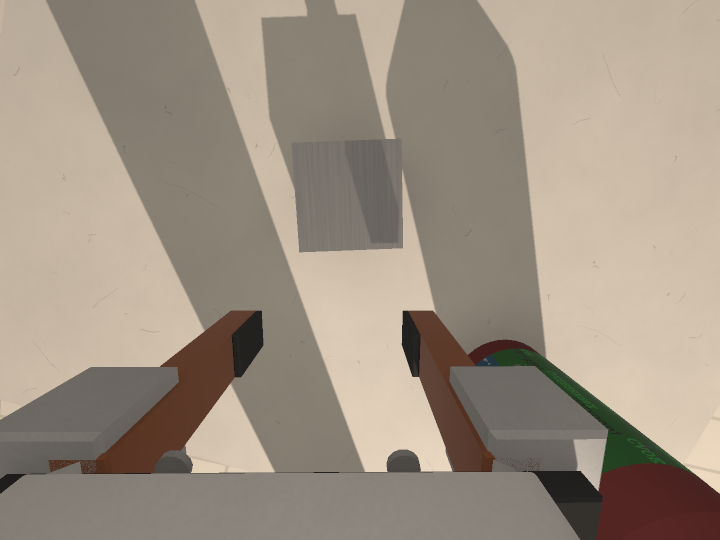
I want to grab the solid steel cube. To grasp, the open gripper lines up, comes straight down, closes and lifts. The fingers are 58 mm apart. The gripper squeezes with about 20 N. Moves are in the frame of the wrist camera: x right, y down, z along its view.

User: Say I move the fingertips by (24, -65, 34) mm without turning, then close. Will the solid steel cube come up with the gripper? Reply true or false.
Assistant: false
